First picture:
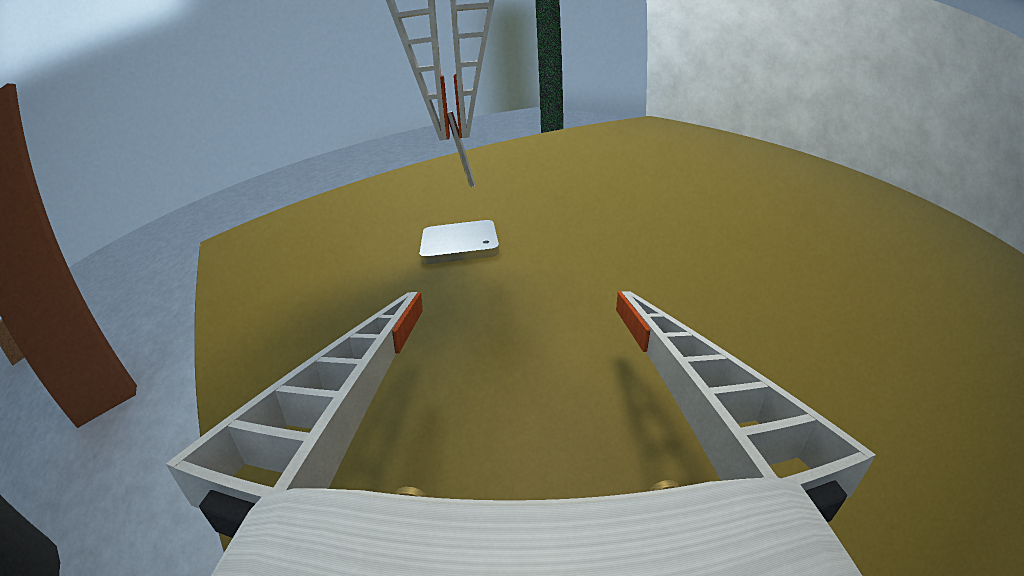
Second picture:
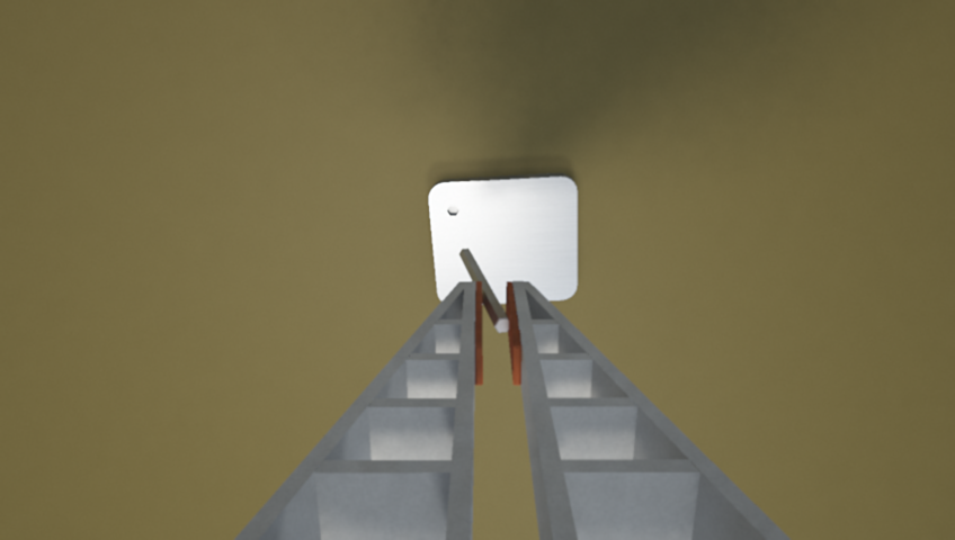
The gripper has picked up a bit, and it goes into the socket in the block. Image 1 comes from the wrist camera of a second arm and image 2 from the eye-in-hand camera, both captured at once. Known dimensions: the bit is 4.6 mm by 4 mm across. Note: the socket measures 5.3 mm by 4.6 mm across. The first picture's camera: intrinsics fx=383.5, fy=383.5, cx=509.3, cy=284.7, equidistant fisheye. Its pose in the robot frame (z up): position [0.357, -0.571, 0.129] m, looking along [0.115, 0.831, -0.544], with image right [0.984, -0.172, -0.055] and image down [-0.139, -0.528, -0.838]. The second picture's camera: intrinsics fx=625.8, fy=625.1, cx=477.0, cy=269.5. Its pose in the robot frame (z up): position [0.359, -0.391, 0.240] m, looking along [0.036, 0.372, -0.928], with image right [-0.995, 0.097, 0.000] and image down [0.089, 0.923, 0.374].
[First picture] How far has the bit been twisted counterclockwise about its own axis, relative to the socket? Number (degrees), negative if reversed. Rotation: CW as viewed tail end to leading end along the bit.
-3
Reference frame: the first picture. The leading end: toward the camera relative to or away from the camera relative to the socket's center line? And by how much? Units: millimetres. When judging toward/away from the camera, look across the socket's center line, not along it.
1.9 mm away
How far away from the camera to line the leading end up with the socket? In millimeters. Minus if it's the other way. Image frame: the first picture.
-1.9
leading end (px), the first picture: (472, 186)
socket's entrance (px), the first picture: (485, 242)
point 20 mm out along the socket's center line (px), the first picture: (483, 216)
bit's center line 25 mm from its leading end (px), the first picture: (461, 151)
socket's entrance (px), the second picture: (452, 210)
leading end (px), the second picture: (465, 253)
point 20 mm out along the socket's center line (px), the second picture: (450, 226)
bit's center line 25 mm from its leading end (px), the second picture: (480, 282)
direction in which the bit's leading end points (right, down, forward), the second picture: [-0.20, -0.36, 0.91]
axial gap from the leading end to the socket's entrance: 42.4 mm
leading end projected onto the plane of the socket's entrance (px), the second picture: (467, 215)
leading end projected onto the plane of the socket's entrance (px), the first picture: (478, 241)
